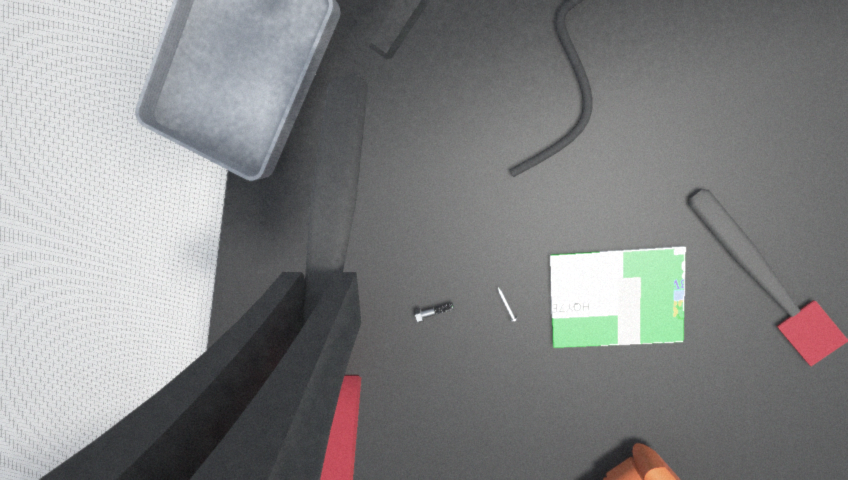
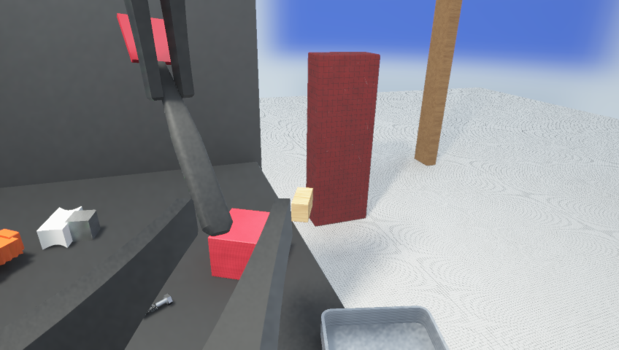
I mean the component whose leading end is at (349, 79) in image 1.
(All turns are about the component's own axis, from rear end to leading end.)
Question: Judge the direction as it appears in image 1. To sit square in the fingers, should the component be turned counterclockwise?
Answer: no
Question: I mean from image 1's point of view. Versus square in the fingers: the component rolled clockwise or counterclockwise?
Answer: counterclockwise
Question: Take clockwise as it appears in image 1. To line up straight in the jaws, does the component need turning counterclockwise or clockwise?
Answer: clockwise
